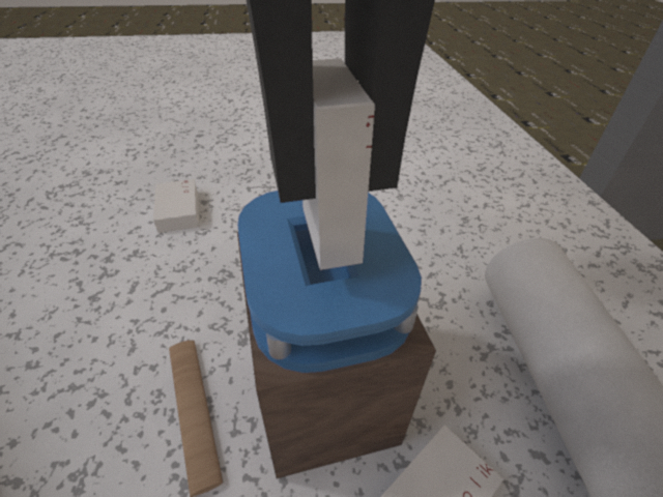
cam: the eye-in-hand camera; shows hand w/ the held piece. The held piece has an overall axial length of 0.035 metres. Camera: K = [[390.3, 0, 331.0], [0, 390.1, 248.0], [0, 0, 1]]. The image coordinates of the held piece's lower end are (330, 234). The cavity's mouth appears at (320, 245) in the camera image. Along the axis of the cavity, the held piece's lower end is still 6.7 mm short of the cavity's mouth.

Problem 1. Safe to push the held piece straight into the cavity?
Not yet. Move the held piece 2 mm left and 4 mm farther from the camera. Then slide it straight in.

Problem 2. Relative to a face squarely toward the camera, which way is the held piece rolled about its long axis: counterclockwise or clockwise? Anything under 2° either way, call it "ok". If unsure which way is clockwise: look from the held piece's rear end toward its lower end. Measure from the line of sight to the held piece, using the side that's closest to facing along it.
counterclockwise

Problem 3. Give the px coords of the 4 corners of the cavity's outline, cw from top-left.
(293, 221), (328, 216), (351, 273), (310, 280)

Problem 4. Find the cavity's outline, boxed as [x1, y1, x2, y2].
[293, 216, 351, 280]

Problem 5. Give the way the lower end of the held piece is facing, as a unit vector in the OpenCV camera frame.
[0.00, 0.73, 0.68]

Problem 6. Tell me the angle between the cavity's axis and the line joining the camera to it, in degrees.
48

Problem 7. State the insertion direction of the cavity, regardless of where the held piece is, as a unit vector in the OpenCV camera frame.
[-0.02, 0.73, 0.68]

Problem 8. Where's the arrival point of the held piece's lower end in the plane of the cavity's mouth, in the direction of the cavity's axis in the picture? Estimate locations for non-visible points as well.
(330, 255)
